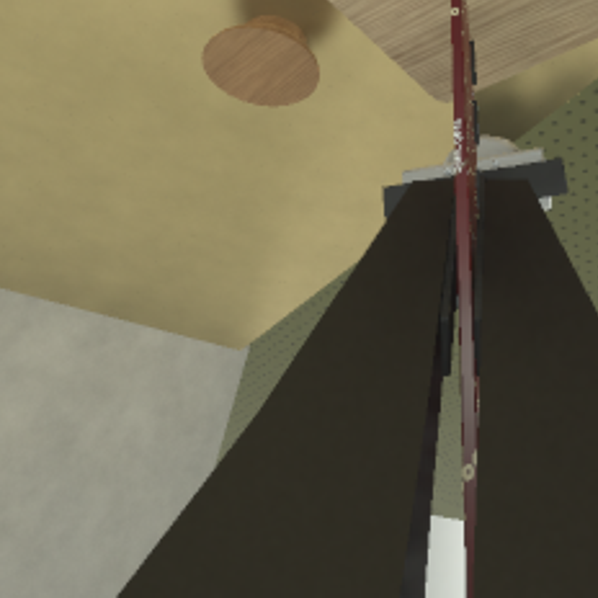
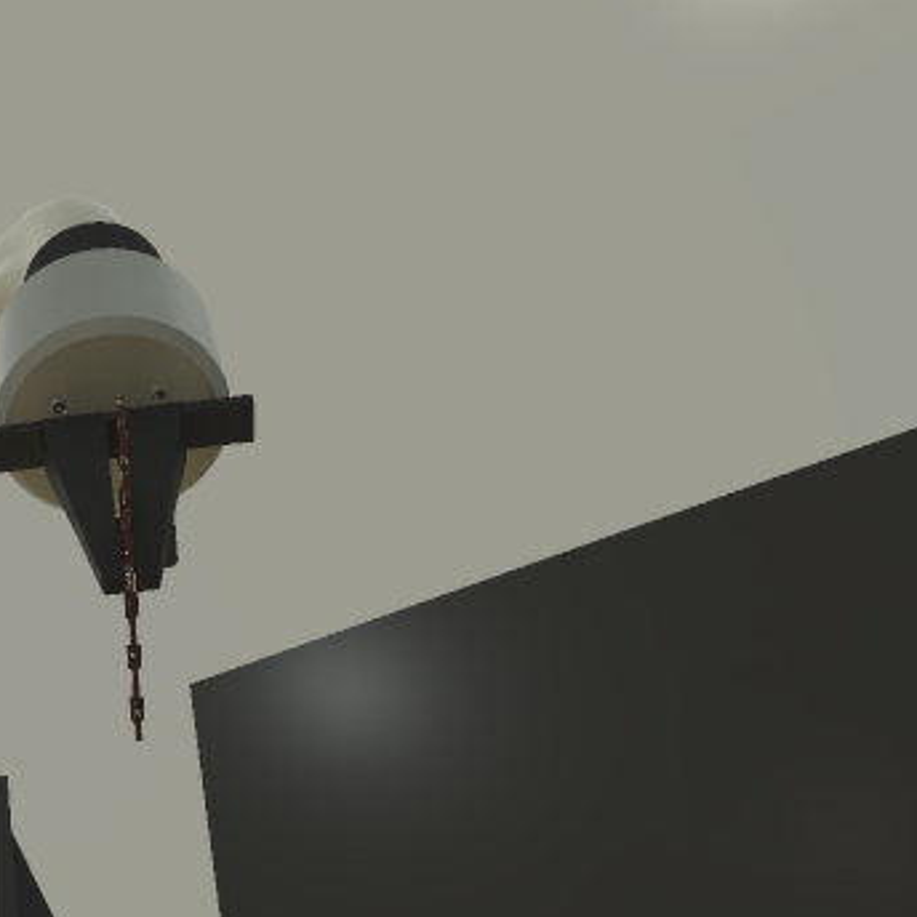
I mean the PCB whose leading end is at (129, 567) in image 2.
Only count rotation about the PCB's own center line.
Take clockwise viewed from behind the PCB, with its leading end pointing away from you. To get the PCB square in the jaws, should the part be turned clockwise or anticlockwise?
Clockwise
